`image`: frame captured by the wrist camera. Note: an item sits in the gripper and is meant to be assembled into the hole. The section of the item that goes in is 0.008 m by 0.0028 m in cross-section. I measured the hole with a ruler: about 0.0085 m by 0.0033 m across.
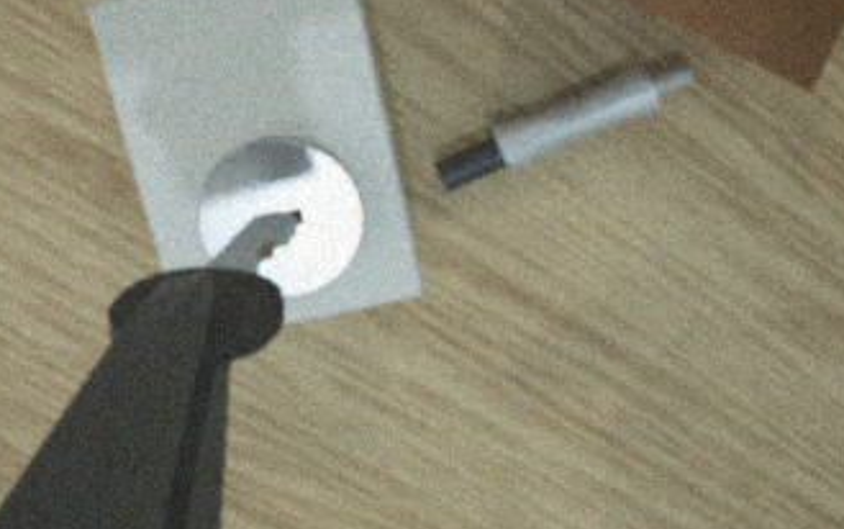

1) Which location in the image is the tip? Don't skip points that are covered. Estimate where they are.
[283, 218]
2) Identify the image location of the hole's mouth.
[280, 220]
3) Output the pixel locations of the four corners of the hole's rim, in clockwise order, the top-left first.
[254, 217], [301, 206], [305, 223], [259, 234]
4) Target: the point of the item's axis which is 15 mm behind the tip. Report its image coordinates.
[252, 252]
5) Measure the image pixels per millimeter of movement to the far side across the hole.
5.3
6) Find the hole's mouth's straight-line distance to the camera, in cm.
21.3 cm
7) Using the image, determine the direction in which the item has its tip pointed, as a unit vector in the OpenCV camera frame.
[0.28, -0.44, 0.85]
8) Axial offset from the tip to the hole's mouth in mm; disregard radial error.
12.9 mm
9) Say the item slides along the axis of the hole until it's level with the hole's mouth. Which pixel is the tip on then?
[286, 194]
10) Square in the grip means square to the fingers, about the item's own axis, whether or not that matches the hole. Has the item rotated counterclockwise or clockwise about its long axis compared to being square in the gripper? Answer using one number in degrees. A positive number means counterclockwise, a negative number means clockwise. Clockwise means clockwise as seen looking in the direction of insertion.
-11
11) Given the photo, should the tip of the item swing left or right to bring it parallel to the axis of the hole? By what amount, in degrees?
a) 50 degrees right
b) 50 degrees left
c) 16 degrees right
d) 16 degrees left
d
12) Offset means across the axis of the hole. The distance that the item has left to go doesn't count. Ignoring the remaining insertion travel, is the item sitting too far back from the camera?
No.
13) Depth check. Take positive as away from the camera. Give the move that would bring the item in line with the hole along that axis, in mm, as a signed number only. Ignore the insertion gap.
+4.9
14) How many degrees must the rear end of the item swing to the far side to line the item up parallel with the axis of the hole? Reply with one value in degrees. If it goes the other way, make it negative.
-5
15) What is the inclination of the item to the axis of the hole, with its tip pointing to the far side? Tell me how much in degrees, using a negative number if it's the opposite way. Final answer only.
-5
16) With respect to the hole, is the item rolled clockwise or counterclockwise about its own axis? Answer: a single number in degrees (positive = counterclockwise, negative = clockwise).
-11
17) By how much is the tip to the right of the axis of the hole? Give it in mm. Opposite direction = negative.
0.4
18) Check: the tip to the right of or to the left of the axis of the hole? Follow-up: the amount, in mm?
0.4 mm right
